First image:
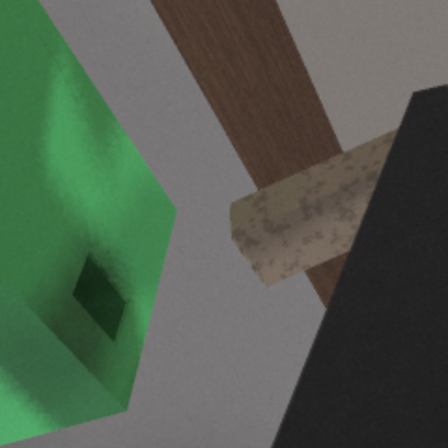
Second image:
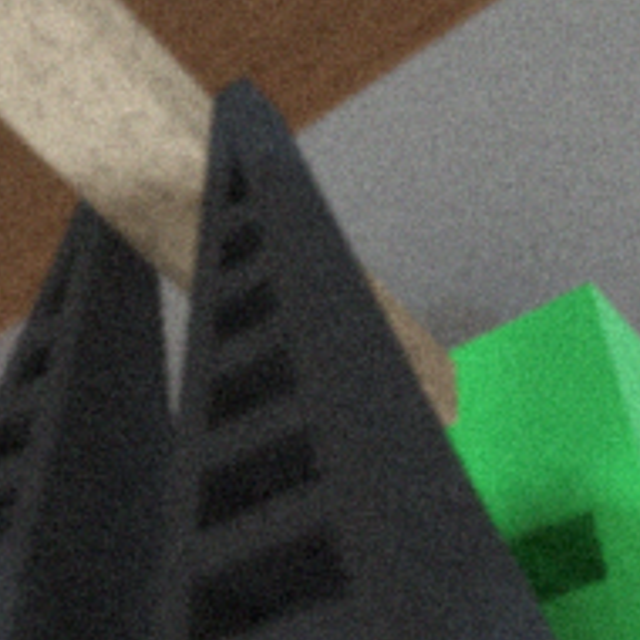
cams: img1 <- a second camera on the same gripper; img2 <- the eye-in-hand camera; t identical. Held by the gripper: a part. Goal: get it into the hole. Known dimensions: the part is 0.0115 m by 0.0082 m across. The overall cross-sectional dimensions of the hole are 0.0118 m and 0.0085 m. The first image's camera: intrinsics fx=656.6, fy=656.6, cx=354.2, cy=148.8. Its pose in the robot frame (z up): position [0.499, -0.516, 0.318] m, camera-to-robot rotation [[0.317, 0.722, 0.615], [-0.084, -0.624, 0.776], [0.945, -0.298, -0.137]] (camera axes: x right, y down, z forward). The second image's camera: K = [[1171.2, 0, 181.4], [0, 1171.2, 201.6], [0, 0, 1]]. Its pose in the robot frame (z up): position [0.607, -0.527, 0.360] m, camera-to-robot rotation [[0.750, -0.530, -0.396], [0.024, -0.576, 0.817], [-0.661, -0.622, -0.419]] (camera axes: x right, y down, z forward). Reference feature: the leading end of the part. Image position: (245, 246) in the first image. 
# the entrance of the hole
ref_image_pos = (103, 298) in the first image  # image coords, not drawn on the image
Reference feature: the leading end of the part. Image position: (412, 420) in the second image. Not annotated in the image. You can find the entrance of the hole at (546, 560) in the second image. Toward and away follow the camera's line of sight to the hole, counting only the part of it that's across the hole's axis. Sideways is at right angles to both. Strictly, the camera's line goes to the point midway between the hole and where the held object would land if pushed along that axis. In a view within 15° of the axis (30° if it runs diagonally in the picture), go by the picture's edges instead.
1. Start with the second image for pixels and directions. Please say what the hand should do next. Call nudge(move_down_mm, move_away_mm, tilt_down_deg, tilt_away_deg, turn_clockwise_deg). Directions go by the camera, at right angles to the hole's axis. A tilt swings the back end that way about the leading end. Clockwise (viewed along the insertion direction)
nudge(1.0, -1.8, 2, -8, 0)

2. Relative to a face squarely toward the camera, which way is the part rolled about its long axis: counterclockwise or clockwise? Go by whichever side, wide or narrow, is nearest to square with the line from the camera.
Clockwise

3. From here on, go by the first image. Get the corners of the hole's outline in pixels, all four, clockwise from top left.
(90, 254), (128, 301), (116, 342), (74, 294)

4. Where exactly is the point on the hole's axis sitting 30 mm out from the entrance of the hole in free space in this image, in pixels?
(280, 245)

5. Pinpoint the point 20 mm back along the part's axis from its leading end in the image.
(363, 194)

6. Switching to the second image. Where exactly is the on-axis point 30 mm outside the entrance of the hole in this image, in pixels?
(379, 404)

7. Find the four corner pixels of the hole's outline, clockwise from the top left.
(493, 546), (589, 507), (605, 576), (503, 614)

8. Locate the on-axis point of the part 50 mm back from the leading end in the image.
(56, 53)

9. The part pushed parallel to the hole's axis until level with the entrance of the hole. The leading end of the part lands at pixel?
(543, 543)

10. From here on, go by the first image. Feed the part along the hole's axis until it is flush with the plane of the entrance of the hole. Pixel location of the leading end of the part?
(106, 288)

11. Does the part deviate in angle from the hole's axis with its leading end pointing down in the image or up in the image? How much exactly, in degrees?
Down, 7°

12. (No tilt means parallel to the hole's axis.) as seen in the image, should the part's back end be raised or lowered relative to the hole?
it should be lowered.
